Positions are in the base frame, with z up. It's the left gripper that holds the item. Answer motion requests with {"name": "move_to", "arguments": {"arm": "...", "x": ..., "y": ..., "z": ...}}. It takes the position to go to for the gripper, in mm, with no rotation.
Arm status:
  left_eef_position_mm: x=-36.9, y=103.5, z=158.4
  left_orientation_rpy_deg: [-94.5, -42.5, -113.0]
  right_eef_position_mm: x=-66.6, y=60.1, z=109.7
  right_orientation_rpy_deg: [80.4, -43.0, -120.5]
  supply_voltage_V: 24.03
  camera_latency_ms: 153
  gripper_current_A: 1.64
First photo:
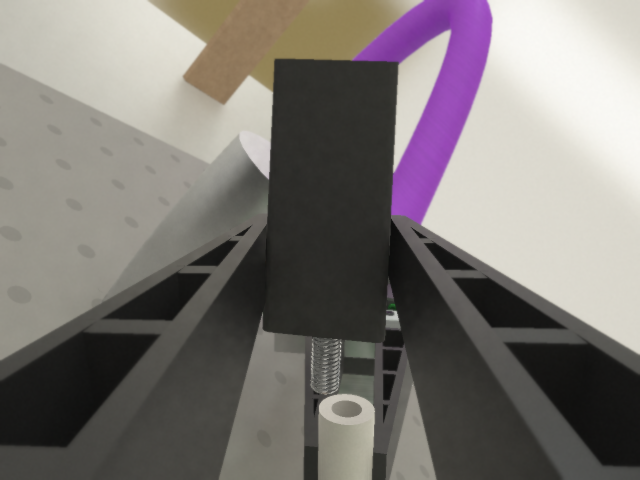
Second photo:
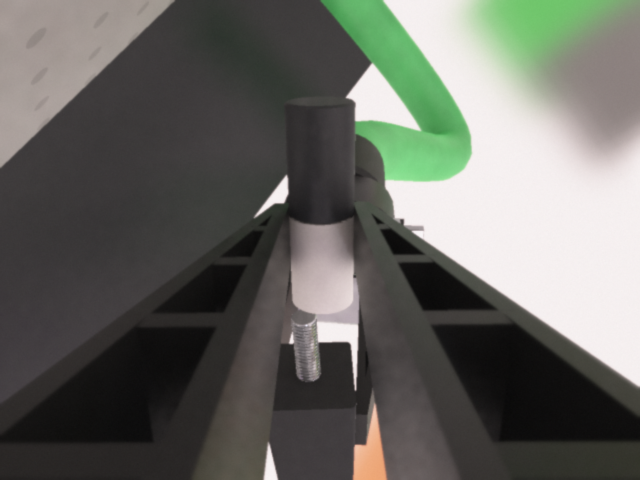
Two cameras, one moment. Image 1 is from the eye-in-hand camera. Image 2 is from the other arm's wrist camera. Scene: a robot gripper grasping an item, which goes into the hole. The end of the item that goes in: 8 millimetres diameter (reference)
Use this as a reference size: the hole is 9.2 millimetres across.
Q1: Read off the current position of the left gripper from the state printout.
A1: x=-36.9, y=103.5, z=158.4
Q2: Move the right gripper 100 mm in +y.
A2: {"name": "move_to", "arguments": {"arm": "right", "x": -66.6, "y": 160.1, "z": 109.7}}
